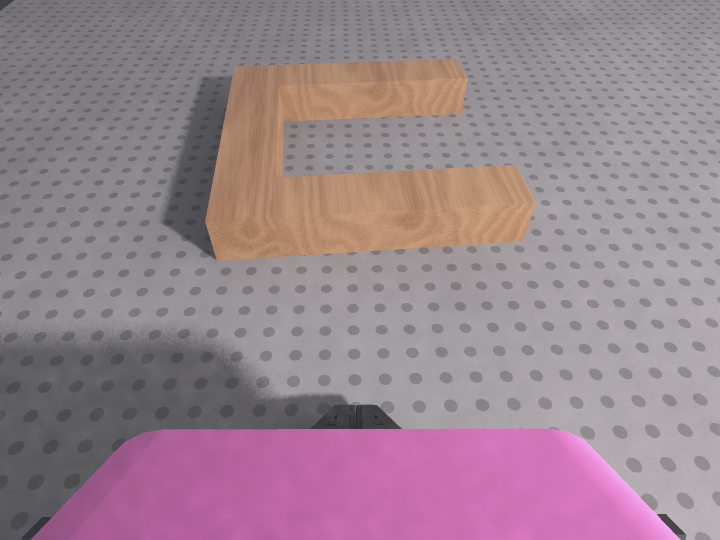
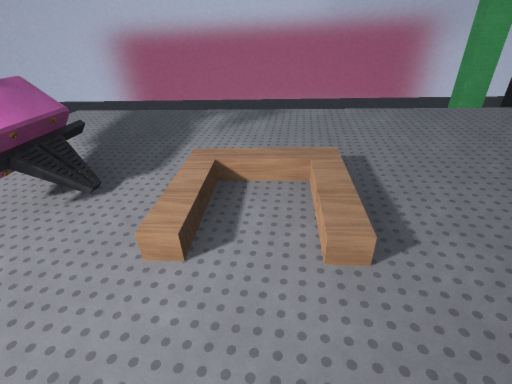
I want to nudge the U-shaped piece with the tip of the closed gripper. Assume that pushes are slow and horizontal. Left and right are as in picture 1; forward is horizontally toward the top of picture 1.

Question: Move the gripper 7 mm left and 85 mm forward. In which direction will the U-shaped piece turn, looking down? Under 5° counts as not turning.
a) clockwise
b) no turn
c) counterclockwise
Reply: b

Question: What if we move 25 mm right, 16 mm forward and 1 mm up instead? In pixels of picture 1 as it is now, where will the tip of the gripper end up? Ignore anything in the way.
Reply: (439, 363)
